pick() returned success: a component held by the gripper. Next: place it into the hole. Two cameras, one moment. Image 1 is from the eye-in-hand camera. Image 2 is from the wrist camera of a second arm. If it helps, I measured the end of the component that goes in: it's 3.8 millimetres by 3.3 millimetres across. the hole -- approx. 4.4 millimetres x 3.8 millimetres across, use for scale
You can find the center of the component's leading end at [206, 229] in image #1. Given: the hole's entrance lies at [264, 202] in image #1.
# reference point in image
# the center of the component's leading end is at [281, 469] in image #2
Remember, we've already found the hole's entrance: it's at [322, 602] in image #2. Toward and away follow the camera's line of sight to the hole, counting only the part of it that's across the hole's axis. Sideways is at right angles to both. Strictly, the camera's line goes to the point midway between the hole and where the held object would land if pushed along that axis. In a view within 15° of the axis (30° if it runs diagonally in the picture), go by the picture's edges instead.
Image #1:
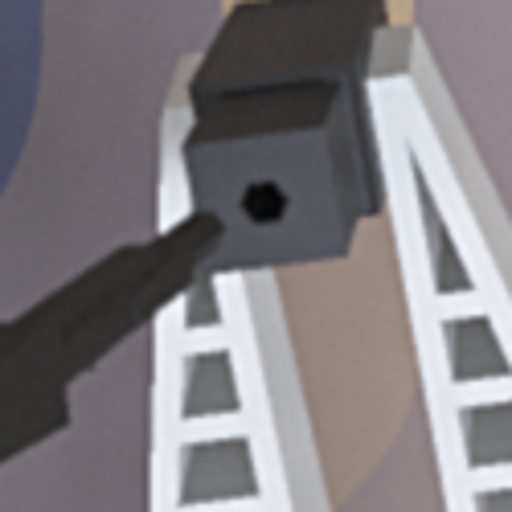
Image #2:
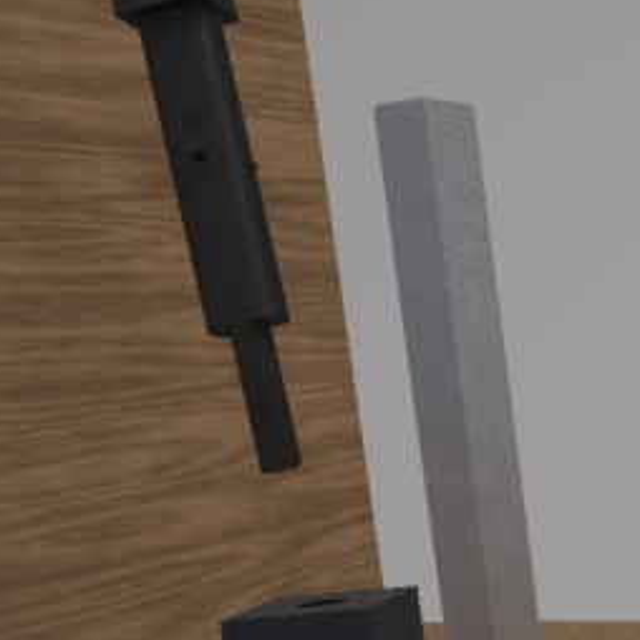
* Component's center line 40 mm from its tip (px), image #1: [11, 372]
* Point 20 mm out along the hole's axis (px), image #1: [230, 287]
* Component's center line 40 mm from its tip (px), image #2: [179, 21]
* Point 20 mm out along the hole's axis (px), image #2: [291, 367]
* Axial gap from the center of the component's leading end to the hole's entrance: 11.6 mm
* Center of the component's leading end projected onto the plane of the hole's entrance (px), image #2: [299, 601]
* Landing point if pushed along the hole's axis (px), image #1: [226, 183]
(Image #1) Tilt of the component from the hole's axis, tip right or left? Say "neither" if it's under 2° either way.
Right
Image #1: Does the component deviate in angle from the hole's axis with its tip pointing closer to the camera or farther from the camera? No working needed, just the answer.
Farther
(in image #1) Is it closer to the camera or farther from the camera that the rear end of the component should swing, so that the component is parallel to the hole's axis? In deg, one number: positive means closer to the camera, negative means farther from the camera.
-2
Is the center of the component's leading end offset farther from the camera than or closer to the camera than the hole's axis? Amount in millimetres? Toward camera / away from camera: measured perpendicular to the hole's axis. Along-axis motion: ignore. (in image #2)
Farther, 3.1 mm
